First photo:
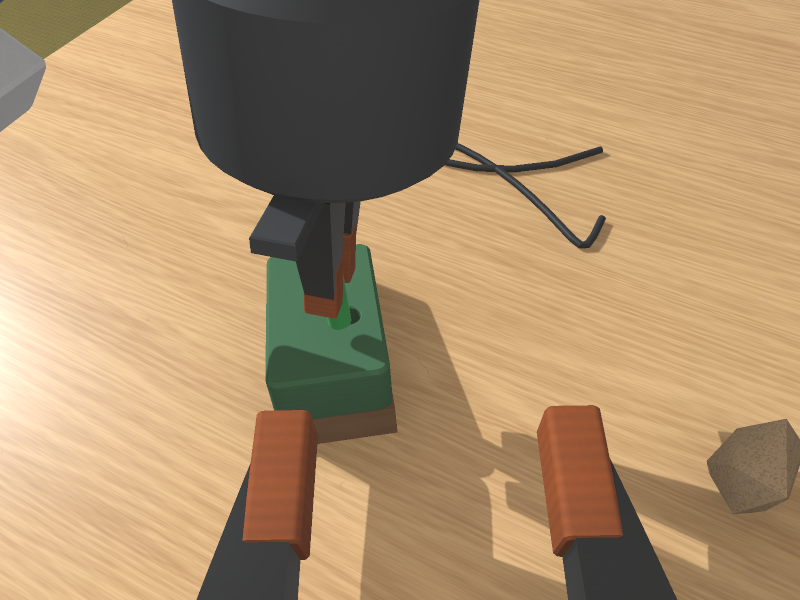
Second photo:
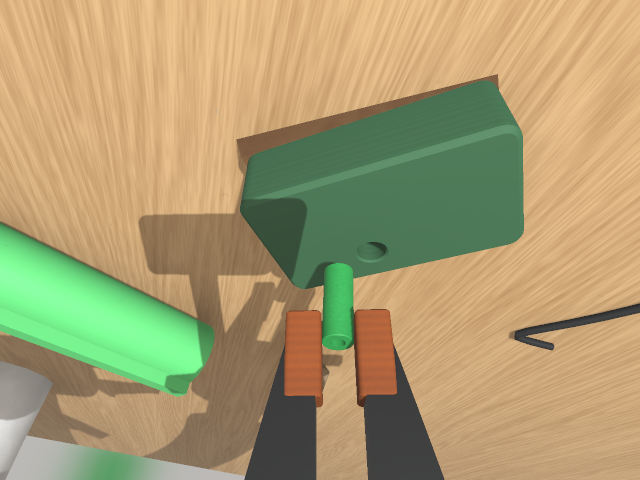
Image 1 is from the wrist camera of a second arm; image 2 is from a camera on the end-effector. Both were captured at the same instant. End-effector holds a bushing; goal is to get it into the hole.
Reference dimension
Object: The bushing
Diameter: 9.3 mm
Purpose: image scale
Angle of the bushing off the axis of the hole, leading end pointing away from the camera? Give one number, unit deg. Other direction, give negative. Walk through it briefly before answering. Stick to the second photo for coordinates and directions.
If it were straight, the bushing would be seen about 53° from end-on
It's seen about 52° from end-on
Its tail end leans 53 - 52 = 1° towards the camera, so its leading end points away from the camera
Final answer: +1

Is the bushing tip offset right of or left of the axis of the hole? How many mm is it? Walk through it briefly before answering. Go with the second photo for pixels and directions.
Leading end at (338, 272), hole at (371, 252)
Gap along the axis ≈ 8.0 mm
Pushed straight in, it lands at (337, 253)
Its miss has a component of 34.0 px left
Scale that way ≈ 2.99 px/mm
Offset = 34.0 / 2.99 = 11.4 mm
Final answer: 11.4 mm left
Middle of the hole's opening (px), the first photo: (349, 315)
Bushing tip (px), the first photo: (339, 321)
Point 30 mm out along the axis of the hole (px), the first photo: (341, 260)
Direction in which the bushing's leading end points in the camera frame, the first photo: [0.06, 0.69, 0.72]
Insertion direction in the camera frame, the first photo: [0.04, 0.72, 0.69]
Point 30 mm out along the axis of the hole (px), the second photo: (380, 333)
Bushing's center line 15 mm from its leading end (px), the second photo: (338, 312)
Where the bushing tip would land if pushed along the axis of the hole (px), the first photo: (341, 334)

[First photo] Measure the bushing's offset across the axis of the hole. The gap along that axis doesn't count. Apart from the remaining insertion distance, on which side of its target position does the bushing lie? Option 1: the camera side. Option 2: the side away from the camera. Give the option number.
1

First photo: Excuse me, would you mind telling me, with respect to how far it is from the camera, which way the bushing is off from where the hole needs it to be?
Too near the camera
